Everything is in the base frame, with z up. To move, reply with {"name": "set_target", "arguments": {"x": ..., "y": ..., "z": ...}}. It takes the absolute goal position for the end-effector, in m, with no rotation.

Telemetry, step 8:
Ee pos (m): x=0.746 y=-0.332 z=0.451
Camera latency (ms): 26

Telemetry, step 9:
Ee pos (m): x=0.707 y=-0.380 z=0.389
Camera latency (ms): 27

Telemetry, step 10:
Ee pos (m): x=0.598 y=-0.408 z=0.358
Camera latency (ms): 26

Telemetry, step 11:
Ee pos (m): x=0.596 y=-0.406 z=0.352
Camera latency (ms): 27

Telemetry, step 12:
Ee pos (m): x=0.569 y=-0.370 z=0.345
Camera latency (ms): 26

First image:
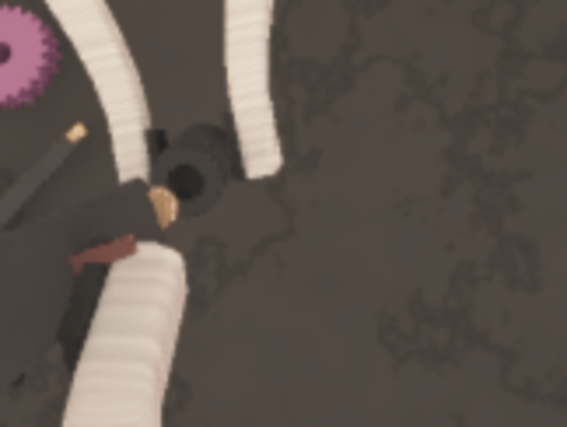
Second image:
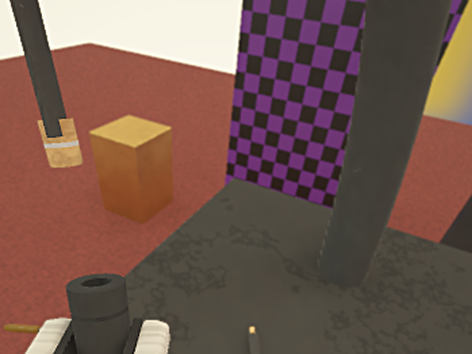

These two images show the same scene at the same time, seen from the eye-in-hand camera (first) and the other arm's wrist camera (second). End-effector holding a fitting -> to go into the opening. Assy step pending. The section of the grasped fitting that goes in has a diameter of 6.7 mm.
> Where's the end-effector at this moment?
x=0.569 y=-0.370 z=0.345

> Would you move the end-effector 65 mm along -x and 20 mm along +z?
{"name": "set_target", "arguments": {"x": 0.504, "y": -0.370, "z": 0.365}}

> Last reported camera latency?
26 ms

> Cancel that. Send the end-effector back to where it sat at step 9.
{"name": "set_target", "arguments": {"x": 0.707, "y": -0.380, "z": 0.389}}
